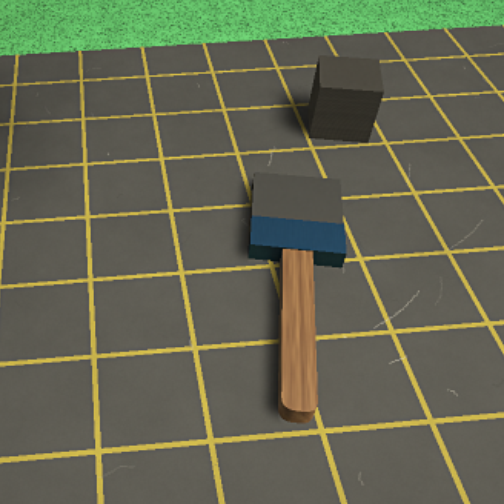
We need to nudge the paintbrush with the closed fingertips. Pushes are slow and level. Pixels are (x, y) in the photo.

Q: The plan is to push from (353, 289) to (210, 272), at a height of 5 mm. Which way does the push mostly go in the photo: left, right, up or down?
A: left

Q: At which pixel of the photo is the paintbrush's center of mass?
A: (296, 253)

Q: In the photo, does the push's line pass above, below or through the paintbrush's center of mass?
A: Below it

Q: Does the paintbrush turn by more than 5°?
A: Yes
